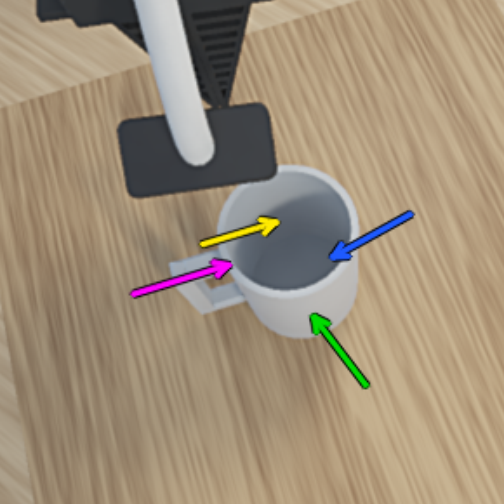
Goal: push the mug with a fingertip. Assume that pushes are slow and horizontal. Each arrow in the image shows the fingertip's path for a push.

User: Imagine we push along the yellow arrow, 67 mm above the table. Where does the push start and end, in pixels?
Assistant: From (202, 244) to (275, 222)

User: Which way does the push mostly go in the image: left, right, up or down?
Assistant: right

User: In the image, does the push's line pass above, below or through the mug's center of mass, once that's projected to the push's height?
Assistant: Above it

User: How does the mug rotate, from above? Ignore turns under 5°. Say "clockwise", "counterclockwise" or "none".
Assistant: clockwise
